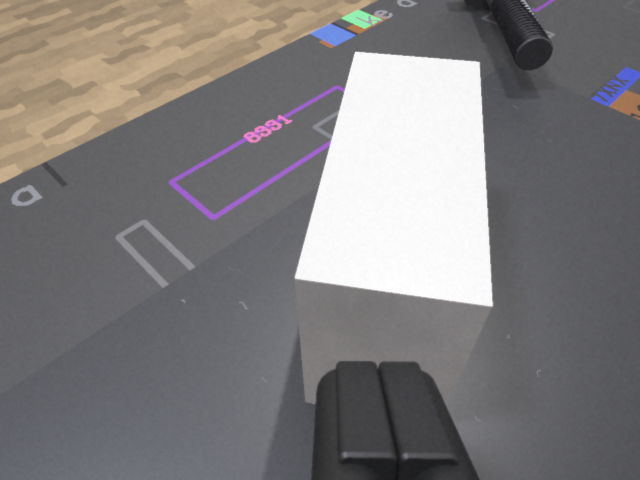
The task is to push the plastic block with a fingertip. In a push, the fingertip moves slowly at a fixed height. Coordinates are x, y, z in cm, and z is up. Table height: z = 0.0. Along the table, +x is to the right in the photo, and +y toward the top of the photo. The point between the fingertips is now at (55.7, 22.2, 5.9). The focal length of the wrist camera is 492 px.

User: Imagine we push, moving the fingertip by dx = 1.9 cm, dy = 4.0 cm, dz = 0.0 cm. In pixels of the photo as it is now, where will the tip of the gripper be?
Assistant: (437, 262)

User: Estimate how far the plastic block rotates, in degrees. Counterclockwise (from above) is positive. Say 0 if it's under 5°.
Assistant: 12

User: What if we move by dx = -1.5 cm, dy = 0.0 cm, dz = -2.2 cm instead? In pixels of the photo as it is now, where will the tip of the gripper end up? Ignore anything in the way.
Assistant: (308, 445)

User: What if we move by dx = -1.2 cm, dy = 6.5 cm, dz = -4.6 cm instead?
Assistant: (322, 286)

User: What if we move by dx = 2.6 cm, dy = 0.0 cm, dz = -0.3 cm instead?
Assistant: (495, 415)

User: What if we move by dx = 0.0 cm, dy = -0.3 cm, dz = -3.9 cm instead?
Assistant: (366, 479)
